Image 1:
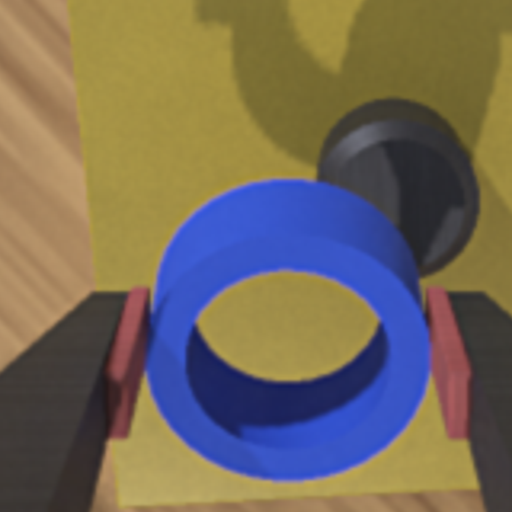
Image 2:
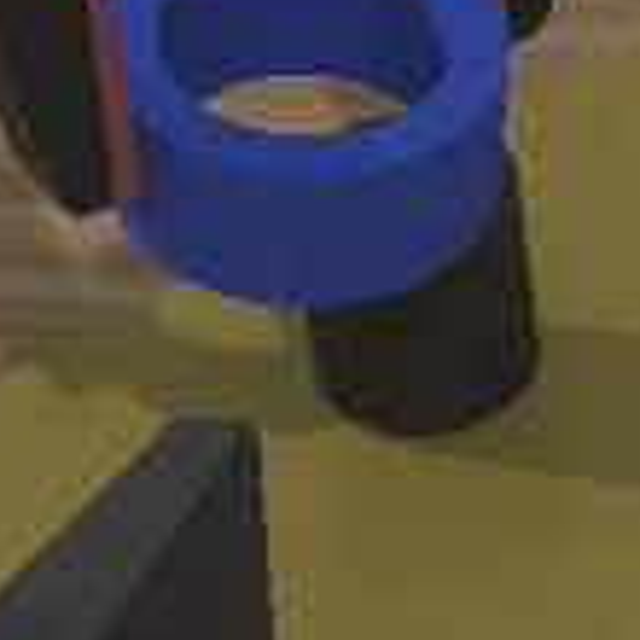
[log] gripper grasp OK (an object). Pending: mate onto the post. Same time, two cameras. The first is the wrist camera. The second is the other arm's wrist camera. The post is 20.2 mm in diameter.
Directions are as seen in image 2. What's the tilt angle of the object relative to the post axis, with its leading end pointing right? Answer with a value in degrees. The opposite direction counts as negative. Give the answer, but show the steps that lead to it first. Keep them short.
Leading end at (305, 169)
10 mm back along its center line: (306, 74)
If it were straight, that would be at (285, 61)
The difference has a component of 18.7 px right
At about 13.37 px/mm, that's 18.7 / 13.37 = 1.4 mm
Its back end leans asin(1.4 / 10) = 8° that way, so its leading end points left
So: -8
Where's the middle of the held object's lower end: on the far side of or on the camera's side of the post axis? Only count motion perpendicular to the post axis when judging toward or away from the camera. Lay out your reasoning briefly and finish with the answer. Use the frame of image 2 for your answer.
Leading end at (305, 169), post at (397, 166)
Gap along the axis ≈ 10.3 mm
Pushed straight on, it lands at (325, 273)
Its miss has a component of 94.3 px towards the camera
Scale that way ≈ 6.92 px/mm
Offset = 94.3 / 6.92 = 13.6 mm
So: camera's side
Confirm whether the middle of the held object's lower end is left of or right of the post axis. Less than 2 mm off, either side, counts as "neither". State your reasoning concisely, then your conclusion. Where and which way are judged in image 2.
Leading end at (305, 169), post at (397, 166)
Gap along the axis ≈ 10.3 mm
Pushed straight on, it lands at (325, 273)
Its miss has a component of 89.9 px left
Scale that way ≈ 12.23 px/mm
Offset = 89.9 / 12.23 = 7.4 mm
So: left
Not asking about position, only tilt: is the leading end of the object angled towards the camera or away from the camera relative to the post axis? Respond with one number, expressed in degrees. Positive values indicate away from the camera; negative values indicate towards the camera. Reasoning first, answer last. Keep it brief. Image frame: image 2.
Leading end at (305, 169)
10 mm back along its center line: (306, 74)
If it were straight, that would be at (285, 61)
The difference has a component of 13.0 px towards the camera
At about 6.96 px/mm, that's 13.0 / 6.96 = 1.9 mm
Its back end leans asin(1.9 / 10) = 11° that way, so its leading end points away from the camera
So: 11
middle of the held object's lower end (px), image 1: (287, 298)
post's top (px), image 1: (397, 205)
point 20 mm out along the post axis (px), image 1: (402, 243)
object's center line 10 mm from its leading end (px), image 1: (288, 342)
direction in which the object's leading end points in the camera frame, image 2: [-0.15, 0.68, 0.71]
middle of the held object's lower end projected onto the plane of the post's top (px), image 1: (291, 276)
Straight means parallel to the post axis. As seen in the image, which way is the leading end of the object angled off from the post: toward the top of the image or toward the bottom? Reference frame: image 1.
top
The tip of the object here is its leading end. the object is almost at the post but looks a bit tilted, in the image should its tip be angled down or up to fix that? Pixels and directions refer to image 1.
its tip should be angled down.
